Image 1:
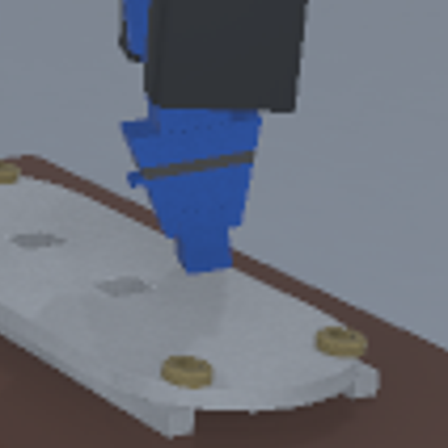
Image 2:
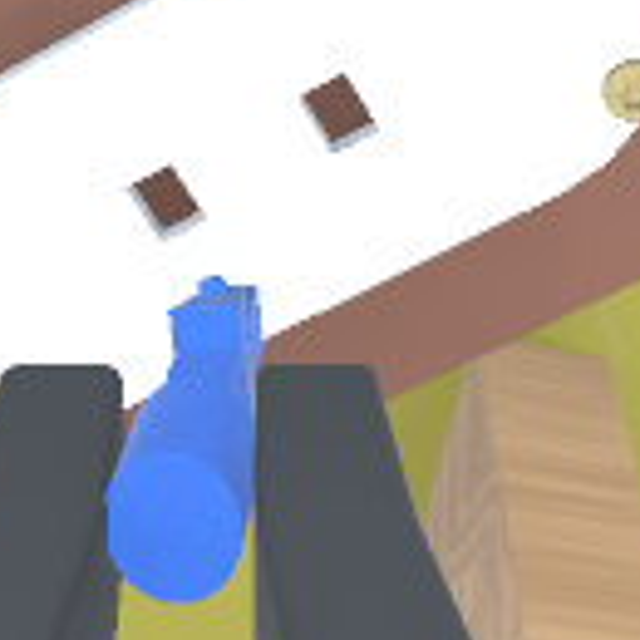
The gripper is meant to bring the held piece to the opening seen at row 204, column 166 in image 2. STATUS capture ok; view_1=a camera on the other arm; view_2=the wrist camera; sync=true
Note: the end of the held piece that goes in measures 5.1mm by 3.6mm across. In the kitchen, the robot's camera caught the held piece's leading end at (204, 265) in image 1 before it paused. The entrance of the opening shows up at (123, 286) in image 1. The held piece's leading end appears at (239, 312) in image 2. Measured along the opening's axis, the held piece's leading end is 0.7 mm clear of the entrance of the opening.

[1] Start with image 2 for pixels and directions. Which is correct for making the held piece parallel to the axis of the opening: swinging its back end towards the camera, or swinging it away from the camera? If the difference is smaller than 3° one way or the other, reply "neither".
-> Away
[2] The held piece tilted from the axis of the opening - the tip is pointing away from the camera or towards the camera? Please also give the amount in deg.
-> Away, 10°
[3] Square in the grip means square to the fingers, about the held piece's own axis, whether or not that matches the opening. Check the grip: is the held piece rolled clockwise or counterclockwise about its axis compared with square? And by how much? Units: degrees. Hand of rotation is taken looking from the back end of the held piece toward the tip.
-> Counterclockwise, 6°
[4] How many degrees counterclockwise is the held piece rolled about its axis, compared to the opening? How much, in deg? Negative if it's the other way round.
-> -23
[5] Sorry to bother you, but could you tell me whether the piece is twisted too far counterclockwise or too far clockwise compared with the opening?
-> Clockwise
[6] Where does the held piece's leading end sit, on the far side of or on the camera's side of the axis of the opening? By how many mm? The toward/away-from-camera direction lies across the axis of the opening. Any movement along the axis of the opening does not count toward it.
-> Far side, 9.3 mm
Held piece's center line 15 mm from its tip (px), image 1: (191, 145)
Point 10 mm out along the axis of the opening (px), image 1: (128, 201)
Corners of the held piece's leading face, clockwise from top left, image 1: (180, 262), (220, 256), (229, 268), (188, 275)
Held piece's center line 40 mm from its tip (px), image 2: (172, 527)
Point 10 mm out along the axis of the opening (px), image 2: (161, 266)
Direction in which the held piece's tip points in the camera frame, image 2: [0.10, -0.39, 0.92]
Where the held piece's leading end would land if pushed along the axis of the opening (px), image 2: (239, 308)
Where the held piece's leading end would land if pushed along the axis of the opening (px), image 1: (204, 271)
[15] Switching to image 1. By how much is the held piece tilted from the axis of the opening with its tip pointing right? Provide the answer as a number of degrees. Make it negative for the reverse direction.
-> 9
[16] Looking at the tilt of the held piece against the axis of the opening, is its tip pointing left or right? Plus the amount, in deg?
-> Right, 9°
